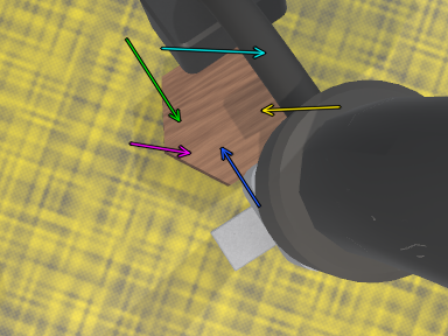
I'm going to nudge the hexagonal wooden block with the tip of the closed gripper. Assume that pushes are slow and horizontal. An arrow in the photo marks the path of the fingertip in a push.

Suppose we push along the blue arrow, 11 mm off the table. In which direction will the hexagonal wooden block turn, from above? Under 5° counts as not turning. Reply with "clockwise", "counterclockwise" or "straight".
clockwise
